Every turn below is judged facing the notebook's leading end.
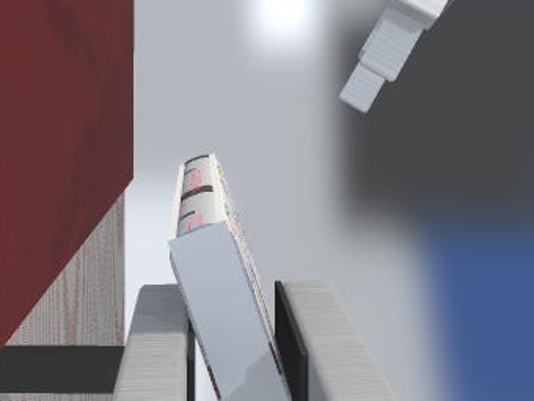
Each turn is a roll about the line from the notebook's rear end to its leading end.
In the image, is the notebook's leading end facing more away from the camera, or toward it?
Away
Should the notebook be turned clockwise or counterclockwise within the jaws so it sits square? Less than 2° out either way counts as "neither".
Counterclockwise
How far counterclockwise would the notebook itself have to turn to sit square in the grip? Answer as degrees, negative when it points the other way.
19.4
